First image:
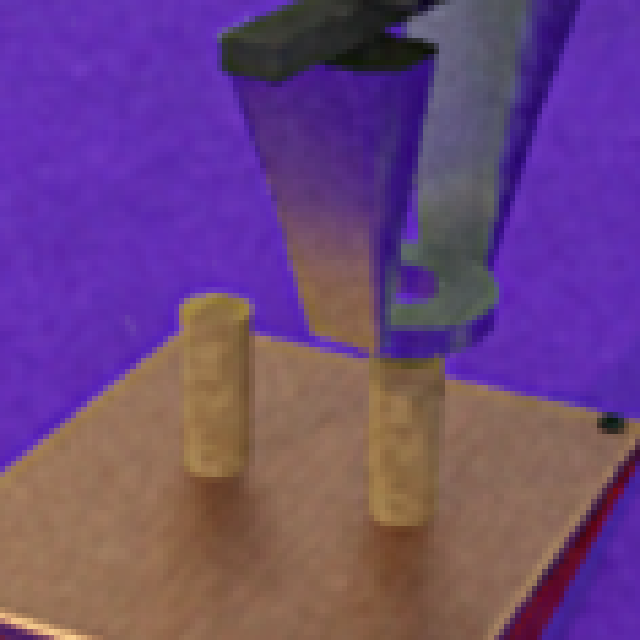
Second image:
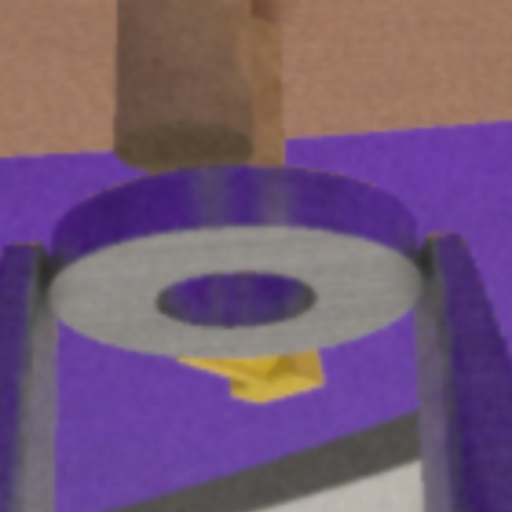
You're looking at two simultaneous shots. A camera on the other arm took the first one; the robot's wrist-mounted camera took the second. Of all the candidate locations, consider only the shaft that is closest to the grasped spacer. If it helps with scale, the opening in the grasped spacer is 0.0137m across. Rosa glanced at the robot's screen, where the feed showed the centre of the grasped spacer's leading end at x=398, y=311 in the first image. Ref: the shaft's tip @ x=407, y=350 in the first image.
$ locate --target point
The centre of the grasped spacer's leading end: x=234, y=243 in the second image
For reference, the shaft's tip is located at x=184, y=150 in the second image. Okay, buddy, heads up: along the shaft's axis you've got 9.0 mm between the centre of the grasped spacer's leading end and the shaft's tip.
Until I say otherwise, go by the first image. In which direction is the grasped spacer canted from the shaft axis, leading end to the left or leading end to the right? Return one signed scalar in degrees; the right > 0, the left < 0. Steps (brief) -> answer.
Leading end at x=398, y=311
10 mm back along its center line: x=403, y=256
If it were straight, that would be at x=400, y=255
The difference has a component of 3.3 px to the right
At about 6.28 px/mm, that's 3.3 / 6.28 = 0.5 mm
Its tail end leans asin(0.5 / 10) = 3° that way, so its leading end points to the left
Answer: -3

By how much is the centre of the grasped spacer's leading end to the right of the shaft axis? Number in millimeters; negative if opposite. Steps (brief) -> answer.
Leading end at x=398, y=311, shaft at x=407, y=350
Gap along the axis ≈ 9.0 mm
Pushed straight on, it lands at x=396, y=361
Its miss has a component of 10.4 px to the left
Scale that way ≈ 6.09 px/mm
Offset = 10.4 / 6.09 = 1.7 mm
Answer: -1.7

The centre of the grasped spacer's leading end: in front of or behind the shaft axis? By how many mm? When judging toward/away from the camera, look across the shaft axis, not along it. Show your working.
The first image: leading end at x=398, y=311, shaft at x=407, y=350
The second image: leading end at x=234, y=243, shaft at x=184, y=150
Let g be the gap along the axis, d the offset away from the first image's camera, and s the offset to the right in the first image
s ≈ -1.7 mm
In the first image it looks 6.3 mm out along the axis: 0.9 g + 0.44 d = 6.3
In the second image it looks 4.3 mm across the axis (right is positive): -0.85 d - 0.52 s = 4.3
Solving: g = 9.0 mm, d = -4.0 mm
Answer: in front, 4.0 mm

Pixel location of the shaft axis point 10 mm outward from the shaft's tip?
x=409, y=296

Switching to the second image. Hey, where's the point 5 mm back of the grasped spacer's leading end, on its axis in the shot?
x=235, y=297

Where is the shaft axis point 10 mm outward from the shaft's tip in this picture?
x=184, y=256

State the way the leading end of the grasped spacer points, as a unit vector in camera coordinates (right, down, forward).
[0.00, -0.81, 0.59]

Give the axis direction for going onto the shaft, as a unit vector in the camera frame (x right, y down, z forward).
[0.01, -0.85, 0.53]

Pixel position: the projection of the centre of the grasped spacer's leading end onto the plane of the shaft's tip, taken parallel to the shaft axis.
x=232, y=147
